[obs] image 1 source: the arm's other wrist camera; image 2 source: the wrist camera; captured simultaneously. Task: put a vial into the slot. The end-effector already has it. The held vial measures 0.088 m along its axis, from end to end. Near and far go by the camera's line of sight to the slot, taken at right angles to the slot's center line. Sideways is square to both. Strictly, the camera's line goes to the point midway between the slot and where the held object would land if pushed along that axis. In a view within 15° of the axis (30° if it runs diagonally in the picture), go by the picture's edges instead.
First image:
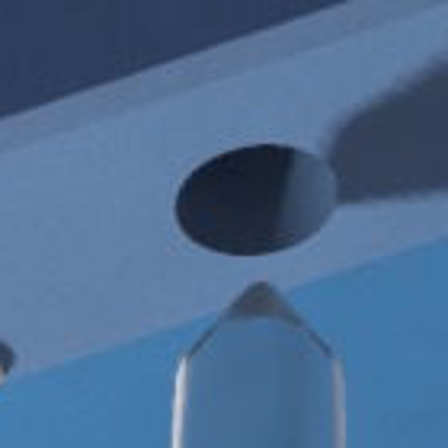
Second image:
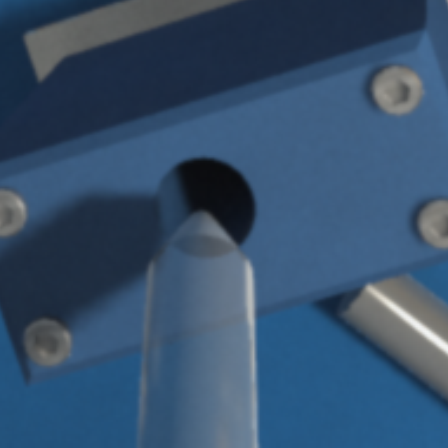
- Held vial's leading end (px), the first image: [261, 299]
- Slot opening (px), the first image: [257, 201]
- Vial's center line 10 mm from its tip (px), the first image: [259, 382]
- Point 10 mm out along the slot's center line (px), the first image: [272, 306]
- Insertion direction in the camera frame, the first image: [-0.13, -0.59, 0.80]
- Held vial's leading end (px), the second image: [201, 222]
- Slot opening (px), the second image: [204, 207]
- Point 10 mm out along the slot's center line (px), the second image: [193, 235]
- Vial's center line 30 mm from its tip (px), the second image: [197, 399]
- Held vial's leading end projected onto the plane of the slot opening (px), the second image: [210, 199]
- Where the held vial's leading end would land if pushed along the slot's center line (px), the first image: [248, 211]
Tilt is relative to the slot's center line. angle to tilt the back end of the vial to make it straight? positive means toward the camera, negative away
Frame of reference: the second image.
+13°
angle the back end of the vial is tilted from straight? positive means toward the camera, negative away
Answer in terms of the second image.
-13°
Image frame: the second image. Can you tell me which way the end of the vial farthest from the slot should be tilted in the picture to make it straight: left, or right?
Left
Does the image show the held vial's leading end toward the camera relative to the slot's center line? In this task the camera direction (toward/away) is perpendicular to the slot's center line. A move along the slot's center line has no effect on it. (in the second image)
Yes
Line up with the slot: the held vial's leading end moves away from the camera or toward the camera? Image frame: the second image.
Away
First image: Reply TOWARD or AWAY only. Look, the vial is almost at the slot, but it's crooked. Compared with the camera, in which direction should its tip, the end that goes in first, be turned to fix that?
TOWARD
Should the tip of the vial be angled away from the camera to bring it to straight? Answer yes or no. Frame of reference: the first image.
no
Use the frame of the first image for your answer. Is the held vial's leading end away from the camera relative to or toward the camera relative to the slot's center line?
Away
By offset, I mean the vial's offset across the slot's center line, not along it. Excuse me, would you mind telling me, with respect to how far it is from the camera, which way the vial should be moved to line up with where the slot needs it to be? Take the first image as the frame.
Nearer the camera
